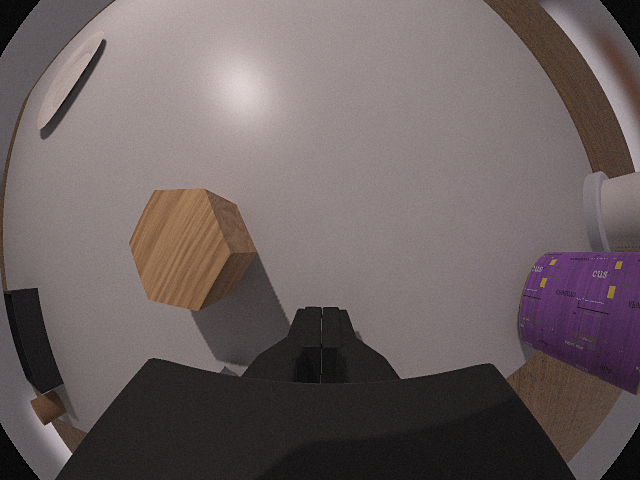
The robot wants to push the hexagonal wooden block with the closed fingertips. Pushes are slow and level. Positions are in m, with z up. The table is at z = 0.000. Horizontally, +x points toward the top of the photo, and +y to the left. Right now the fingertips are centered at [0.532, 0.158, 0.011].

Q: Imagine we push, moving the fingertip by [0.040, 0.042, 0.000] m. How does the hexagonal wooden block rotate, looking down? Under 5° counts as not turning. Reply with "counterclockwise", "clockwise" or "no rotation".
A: counterclockwise

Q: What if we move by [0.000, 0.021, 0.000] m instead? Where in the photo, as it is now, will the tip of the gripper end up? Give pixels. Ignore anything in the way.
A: [277, 325]

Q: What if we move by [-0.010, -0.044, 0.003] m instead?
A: [409, 343]

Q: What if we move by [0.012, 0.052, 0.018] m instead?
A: [200, 305]

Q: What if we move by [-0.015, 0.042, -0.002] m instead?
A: [240, 347]
